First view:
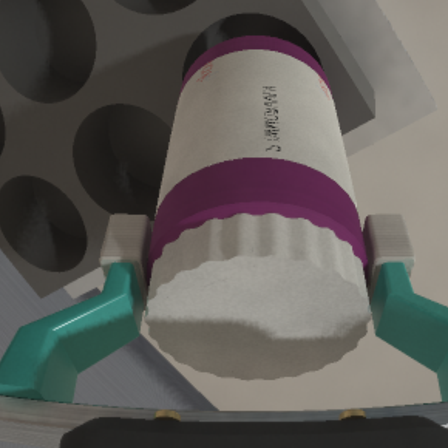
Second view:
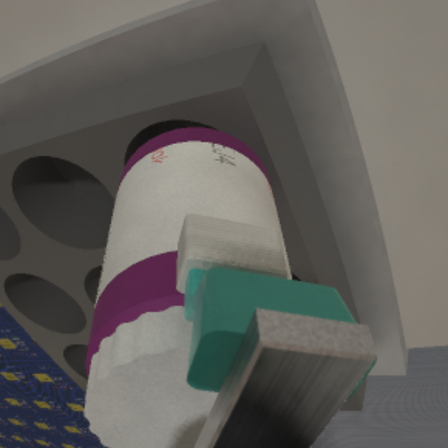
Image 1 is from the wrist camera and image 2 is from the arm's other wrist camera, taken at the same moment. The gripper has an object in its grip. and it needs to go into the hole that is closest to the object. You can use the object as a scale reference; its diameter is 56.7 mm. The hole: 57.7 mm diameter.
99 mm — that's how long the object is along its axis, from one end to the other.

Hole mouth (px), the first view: (251, 85)
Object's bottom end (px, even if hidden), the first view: (255, 101)
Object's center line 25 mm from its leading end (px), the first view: (256, 140)
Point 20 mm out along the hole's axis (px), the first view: (239, 99)
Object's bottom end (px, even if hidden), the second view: (194, 193)
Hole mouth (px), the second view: (192, 182)
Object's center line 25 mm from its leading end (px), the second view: (195, 232)
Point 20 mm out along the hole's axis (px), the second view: (175, 215)
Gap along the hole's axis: 9.1 mm
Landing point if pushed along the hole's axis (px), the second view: (201, 178)
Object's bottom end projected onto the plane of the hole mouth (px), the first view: (260, 94)
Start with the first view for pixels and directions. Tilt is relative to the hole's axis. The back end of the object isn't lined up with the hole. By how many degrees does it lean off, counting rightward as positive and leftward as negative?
+12°
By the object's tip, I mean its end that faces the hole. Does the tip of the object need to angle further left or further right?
Further right
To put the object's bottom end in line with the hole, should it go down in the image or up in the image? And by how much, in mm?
Up, 3.4 mm
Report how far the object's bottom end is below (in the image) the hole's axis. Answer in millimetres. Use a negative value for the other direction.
+3.4
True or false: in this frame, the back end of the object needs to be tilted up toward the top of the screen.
True
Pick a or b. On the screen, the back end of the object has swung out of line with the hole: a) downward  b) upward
a
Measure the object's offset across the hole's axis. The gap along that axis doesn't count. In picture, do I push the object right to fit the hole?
No
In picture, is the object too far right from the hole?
Yes
